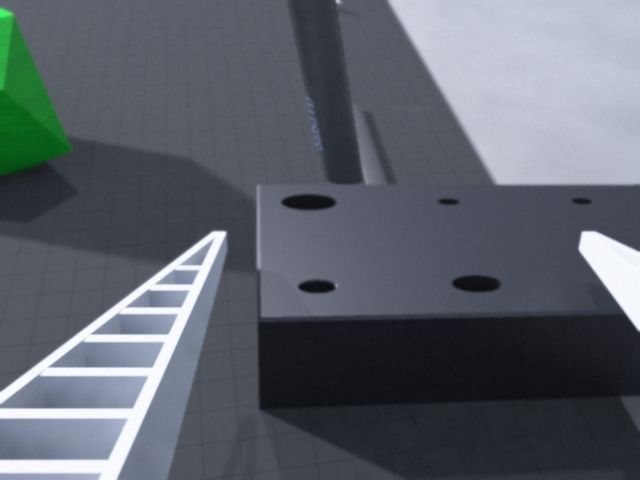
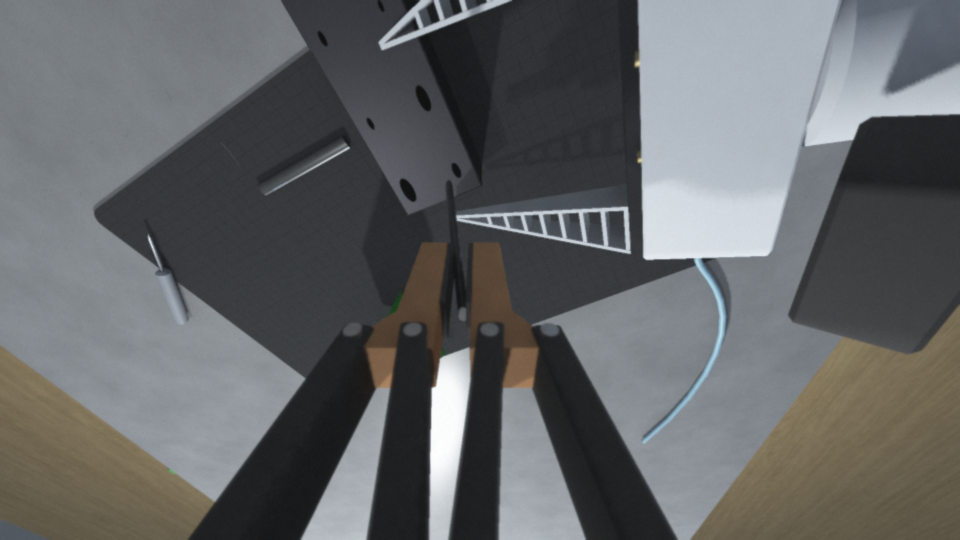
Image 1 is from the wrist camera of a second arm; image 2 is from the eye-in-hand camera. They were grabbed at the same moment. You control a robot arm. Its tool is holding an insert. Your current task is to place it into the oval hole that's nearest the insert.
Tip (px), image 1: [343, 179]
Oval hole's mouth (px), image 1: [317, 286]
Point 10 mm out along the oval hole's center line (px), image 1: [320, 257]
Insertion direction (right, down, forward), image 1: [-0.06, 0.71, 0.70]
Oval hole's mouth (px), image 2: [456, 170]
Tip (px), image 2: [449, 187]
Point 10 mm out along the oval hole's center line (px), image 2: [455, 176]
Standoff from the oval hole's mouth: 33 mm
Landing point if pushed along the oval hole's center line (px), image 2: [453, 165]
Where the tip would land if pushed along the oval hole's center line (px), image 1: [331, 285]
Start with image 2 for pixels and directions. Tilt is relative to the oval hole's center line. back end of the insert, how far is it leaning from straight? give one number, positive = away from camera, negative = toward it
+10°
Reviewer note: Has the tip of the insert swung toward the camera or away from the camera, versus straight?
The tip has swung 10° toward the camera.
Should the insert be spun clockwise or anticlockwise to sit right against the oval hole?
anticlockwise
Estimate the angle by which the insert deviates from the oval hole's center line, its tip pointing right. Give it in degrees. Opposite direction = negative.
-9
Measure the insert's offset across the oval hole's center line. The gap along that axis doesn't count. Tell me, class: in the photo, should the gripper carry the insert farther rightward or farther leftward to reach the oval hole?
It should carry it farther rightward.
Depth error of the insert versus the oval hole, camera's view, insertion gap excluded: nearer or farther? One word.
nearer
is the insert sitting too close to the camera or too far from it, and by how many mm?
too close to the camera, 3 mm
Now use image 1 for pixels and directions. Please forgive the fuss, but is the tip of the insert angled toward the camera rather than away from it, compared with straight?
No
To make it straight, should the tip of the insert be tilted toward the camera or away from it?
The tip should be tilted 4° toward the camera.
